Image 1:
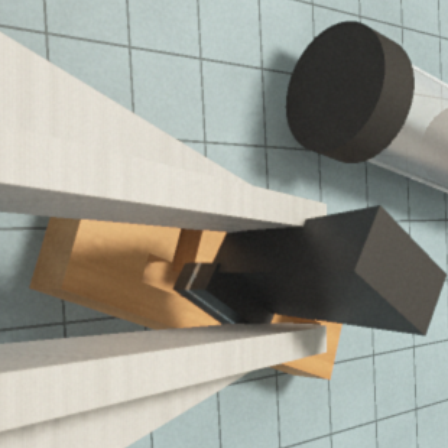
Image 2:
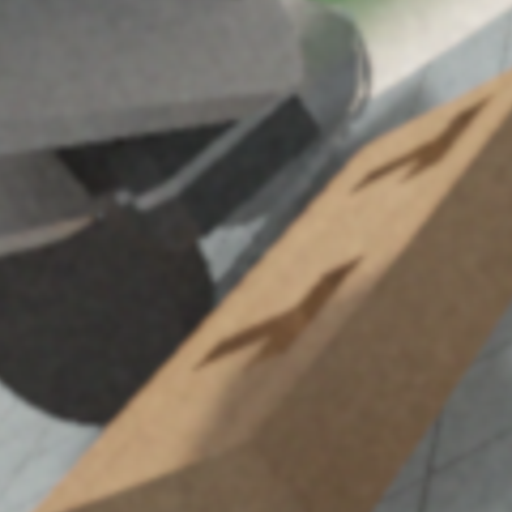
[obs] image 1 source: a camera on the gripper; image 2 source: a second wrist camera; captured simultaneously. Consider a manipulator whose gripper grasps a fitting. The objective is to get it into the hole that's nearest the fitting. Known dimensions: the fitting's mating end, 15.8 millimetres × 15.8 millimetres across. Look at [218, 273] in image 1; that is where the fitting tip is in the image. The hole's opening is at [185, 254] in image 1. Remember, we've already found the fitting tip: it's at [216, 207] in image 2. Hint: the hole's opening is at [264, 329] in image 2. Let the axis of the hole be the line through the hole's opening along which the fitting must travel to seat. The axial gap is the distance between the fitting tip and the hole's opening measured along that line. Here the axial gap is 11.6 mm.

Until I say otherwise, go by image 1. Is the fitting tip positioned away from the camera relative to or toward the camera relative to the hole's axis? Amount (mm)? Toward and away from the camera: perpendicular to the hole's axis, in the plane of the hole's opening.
toward, 1.3 mm
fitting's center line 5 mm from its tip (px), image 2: [182, 160]

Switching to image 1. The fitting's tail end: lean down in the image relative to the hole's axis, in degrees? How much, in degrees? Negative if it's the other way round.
0
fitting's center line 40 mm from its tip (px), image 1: [389, 272]
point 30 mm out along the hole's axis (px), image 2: [61, 50]
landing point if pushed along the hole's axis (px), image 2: [295, 315]

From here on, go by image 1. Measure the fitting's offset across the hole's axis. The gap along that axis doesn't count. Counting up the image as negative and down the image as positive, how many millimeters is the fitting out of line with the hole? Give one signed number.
+3.7 mm
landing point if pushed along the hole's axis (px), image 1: [180, 274]
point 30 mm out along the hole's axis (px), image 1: [294, 251]

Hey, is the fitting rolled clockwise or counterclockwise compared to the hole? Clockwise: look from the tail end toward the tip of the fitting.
clockwise
